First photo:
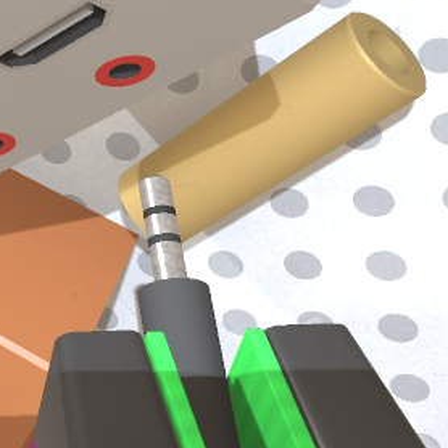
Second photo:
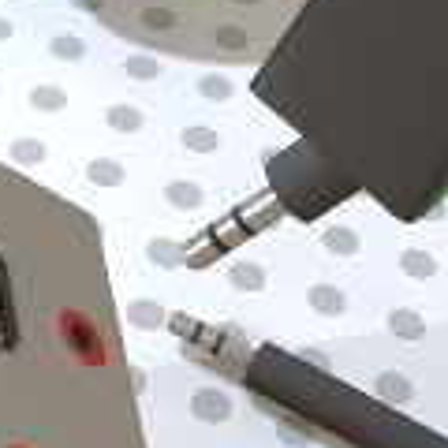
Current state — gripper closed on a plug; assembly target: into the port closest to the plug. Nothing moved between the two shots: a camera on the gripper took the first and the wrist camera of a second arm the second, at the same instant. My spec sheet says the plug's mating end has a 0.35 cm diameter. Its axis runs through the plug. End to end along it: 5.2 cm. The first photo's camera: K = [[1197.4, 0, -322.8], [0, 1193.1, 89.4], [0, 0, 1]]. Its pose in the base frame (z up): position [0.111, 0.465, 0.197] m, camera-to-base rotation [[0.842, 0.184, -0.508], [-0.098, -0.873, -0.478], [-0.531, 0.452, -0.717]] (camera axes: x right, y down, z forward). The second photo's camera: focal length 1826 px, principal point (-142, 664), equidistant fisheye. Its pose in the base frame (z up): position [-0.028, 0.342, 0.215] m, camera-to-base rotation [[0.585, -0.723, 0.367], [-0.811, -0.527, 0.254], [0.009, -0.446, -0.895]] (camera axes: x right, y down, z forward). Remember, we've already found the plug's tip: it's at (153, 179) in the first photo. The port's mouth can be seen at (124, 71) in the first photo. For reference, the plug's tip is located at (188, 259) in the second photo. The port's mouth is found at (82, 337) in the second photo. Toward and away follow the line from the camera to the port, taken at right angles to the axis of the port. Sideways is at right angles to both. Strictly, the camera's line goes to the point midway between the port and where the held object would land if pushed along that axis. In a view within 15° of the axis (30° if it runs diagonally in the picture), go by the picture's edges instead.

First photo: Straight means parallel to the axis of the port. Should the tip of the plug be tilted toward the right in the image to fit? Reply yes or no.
no

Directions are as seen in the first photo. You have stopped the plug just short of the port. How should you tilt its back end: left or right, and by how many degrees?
Right, 3.4°

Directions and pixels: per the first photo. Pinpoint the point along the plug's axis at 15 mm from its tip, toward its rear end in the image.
(174, 299)

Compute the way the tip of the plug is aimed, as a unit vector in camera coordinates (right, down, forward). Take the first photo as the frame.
[0.05, -0.85, 0.52]

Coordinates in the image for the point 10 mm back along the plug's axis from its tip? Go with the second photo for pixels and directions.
(260, 210)

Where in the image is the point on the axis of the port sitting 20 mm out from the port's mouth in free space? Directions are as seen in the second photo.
(223, 242)

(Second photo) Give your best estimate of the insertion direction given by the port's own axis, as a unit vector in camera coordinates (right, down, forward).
[-0.66, 0.39, 0.64]

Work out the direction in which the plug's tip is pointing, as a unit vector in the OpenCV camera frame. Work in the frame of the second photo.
[-0.62, 0.37, 0.69]

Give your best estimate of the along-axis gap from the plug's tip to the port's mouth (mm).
15.6

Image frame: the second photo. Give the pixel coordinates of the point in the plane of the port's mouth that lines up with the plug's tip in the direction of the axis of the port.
(79, 333)

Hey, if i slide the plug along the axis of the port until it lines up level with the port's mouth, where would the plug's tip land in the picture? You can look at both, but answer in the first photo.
(125, 68)
